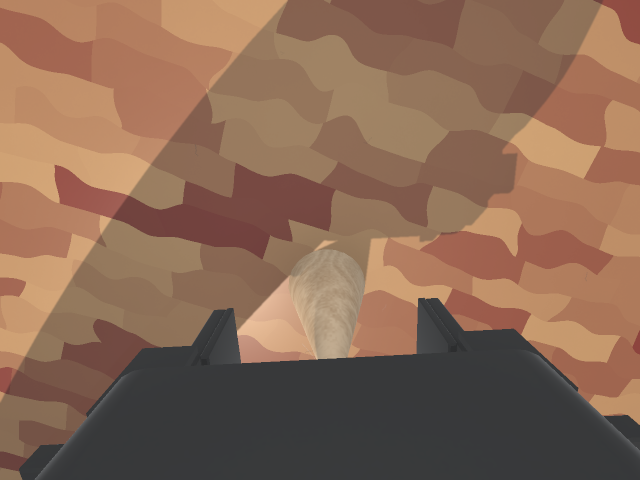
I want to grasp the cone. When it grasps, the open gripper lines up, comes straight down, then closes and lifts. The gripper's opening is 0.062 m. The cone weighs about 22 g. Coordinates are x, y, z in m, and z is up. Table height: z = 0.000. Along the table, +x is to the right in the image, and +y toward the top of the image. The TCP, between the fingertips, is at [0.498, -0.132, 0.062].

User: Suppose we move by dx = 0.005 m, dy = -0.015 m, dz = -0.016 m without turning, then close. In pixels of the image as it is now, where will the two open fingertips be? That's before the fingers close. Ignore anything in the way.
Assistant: [262, 347] and [414, 339]

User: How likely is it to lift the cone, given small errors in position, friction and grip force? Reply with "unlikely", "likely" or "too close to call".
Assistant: likely

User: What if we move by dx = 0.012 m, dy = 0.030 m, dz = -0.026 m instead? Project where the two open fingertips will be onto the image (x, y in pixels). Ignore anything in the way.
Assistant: [277, 234] and [433, 226]

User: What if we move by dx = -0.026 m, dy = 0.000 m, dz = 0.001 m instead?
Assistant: [160, 339] and [340, 329]
